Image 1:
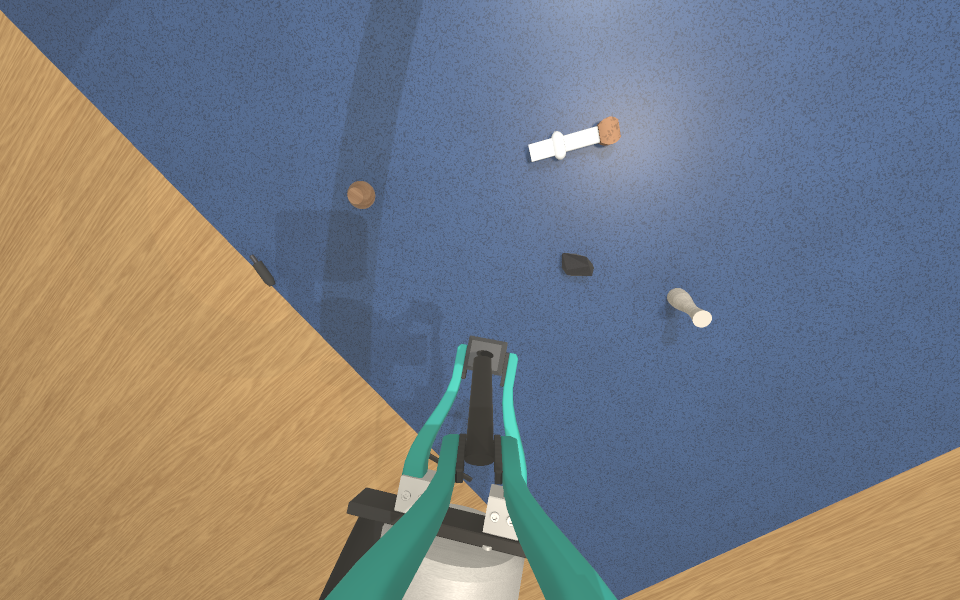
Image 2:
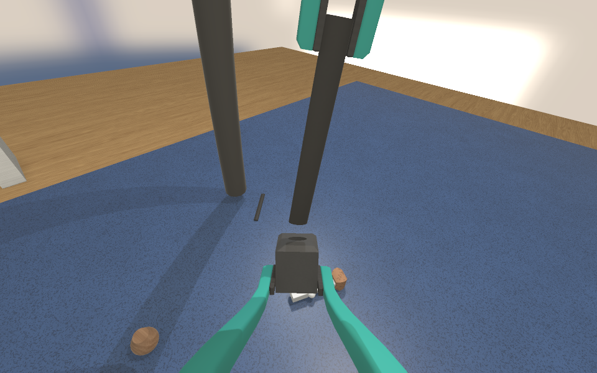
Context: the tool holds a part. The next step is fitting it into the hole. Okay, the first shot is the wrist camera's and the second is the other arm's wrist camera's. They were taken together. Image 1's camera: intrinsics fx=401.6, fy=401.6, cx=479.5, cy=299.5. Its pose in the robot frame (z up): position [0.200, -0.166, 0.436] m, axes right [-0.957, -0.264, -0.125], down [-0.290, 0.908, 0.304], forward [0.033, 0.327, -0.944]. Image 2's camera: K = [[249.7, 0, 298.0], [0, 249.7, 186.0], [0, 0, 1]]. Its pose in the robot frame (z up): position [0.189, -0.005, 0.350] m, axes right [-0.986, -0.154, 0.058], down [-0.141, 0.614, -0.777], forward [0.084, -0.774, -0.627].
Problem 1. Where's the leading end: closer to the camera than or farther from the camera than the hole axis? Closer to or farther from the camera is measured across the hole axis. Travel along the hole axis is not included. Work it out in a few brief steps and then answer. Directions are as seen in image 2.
Leading end at [297, 222], hole at [297, 238]
Gap along the axis ≈ 9.0 mm
Pushed straight in, it lands at [297, 240]
Its miss has a component of 2.3 px closer to the camera
Scale that way ≈ 0.97 px/mm
Offset = 2.3 / 0.97 = 2.4 mm
So: Closer

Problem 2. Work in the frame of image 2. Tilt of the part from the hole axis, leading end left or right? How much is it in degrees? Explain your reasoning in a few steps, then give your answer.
Leading end at [297, 222]
50 mm back along its center line: [320, 109]
If it were straight, that would be at [300, 102]
The difference has a component of 19.0 px right
At about 2.76 px/mm, that's 19.0 / 2.76 = 6.9 mm
Its back end leans asin(6.9 / 50) = 8° that way, so its leading end points left
So: 8 deg left

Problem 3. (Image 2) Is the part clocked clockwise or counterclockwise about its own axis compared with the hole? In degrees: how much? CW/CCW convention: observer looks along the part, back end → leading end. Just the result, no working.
8 deg counterclockwise

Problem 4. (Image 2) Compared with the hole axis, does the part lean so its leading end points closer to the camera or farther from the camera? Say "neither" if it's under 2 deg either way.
Farther
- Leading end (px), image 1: [482, 359]
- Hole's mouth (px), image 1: [484, 354]
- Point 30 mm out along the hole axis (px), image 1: [478, 354]
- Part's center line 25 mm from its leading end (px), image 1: [481, 382]
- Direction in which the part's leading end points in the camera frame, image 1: [0.02, -0.22, 0.97]
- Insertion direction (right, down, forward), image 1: [0.10, 0.14, 0.99]
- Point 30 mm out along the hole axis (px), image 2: [298, 174]
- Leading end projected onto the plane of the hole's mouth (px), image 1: [484, 359]

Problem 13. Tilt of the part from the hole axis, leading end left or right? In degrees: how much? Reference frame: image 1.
4 deg left

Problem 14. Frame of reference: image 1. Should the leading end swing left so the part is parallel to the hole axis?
No
